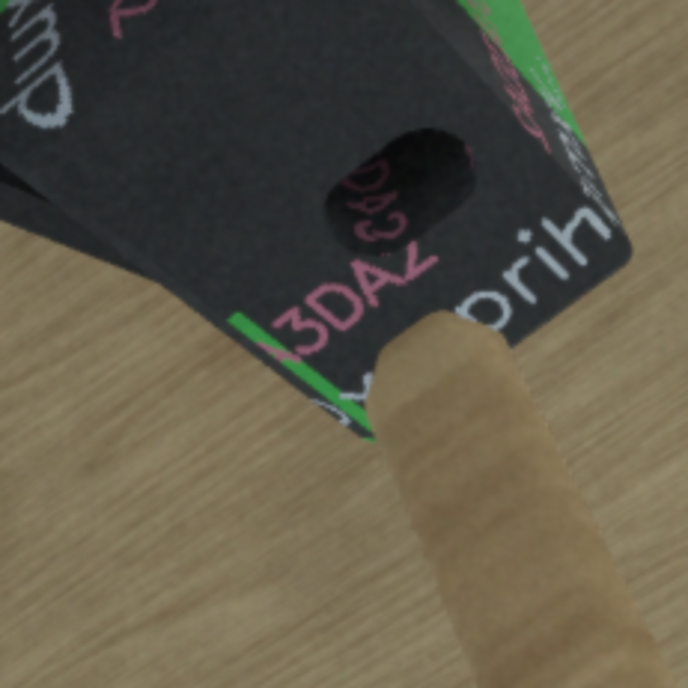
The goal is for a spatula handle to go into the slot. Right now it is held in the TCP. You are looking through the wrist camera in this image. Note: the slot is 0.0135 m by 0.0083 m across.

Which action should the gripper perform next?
Swing the spatula handle's tail end 4 deg to the left, pivoting on its leading end. Twist it 4 deg anticlockwise, as seen from its tail end. Shift the spatula handle 2.1 mm to the right and 3.9 mm further from the camera. Then guide it straight in.
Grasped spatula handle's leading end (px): [421, 344]
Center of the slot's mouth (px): [401, 193]
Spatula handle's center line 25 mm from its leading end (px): [532, 590]
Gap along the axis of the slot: 23.3 mm
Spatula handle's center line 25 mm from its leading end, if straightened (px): [501, 594]
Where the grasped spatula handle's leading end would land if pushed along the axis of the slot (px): [361, 159]
